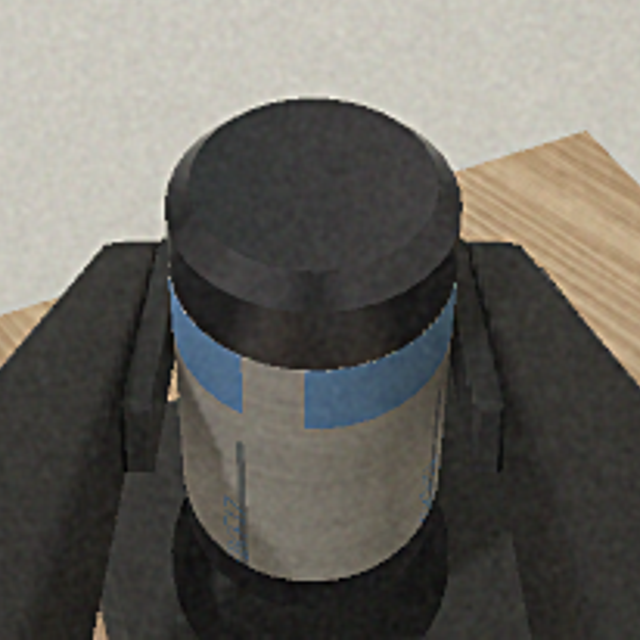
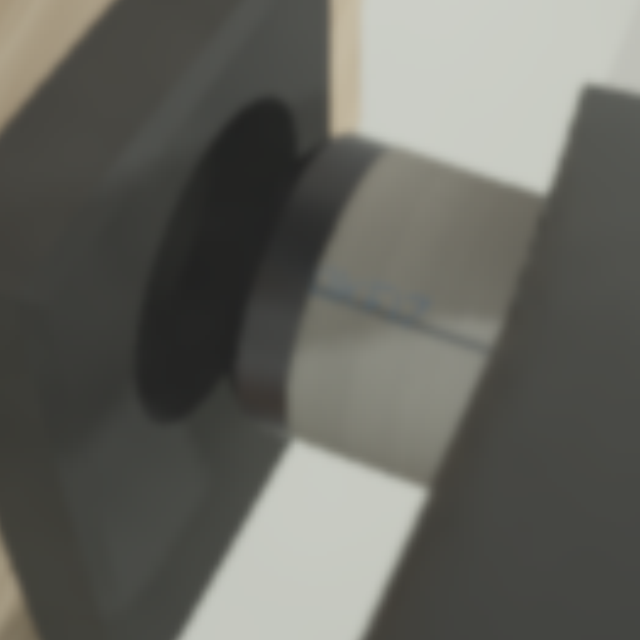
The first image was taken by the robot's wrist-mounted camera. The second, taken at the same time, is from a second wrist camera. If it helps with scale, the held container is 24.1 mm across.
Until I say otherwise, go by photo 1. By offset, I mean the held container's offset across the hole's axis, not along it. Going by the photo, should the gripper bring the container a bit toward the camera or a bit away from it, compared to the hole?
A bit toward the camera, 2 mm.
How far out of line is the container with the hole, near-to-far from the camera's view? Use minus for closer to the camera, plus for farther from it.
+2 mm
